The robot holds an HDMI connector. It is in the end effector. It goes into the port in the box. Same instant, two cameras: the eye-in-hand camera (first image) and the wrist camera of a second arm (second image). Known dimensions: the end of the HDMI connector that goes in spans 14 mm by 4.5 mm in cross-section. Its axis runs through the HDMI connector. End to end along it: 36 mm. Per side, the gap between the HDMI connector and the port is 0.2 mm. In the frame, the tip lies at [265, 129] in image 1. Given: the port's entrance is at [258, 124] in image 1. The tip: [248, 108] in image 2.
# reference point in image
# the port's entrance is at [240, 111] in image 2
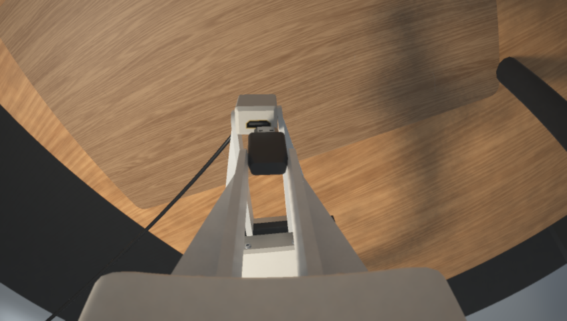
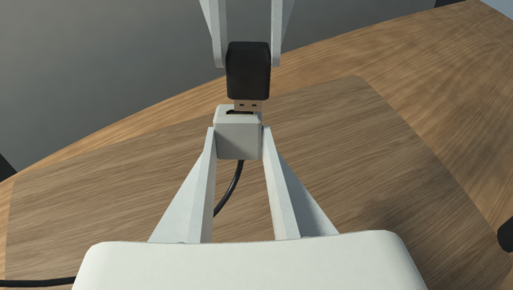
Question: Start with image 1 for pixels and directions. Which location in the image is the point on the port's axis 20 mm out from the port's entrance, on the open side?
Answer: [257, 138]
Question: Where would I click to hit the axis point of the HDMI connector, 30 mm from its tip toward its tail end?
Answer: [267, 161]
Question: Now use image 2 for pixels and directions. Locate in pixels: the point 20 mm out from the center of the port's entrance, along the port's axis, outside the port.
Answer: [238, 77]
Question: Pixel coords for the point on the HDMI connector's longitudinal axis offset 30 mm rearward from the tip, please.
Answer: [248, 57]
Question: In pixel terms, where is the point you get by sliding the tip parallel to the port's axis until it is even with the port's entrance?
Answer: [248, 114]
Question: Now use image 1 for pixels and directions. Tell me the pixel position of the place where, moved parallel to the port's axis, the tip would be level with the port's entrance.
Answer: [265, 127]
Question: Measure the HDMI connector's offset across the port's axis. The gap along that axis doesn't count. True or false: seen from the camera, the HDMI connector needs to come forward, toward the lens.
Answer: True
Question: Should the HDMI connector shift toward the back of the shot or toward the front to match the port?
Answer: Toward the front
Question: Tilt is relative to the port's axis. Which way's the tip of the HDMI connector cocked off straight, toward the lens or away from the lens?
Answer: Toward
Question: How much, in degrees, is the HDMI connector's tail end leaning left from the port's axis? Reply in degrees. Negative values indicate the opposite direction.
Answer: -2
